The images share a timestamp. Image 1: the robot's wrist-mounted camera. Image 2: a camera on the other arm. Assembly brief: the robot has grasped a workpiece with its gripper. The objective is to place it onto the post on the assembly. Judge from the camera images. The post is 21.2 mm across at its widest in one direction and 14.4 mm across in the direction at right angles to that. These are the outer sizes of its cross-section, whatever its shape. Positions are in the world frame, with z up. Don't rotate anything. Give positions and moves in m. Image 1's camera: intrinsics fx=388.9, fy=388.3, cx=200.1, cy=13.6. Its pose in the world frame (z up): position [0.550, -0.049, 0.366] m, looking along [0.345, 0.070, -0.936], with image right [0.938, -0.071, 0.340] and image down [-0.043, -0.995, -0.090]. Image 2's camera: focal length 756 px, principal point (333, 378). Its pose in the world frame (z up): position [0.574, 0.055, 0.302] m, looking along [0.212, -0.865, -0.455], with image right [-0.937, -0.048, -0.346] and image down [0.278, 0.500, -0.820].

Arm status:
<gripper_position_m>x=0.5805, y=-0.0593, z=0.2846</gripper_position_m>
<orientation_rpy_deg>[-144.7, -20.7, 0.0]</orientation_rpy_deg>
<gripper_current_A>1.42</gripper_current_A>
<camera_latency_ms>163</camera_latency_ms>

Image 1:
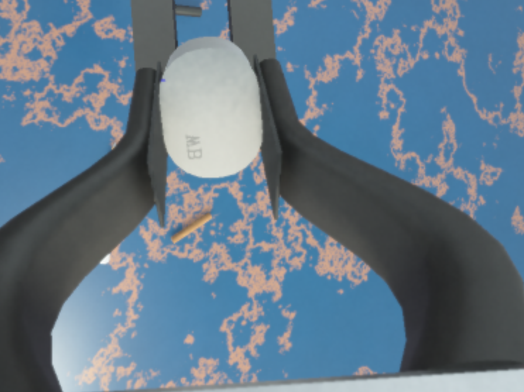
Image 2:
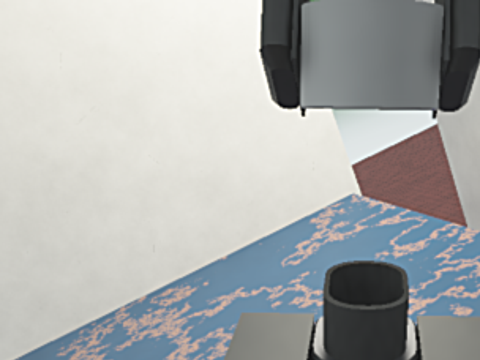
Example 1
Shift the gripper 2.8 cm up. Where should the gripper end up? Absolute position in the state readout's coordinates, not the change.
x=0.5805, y=-0.0593, z=0.3126
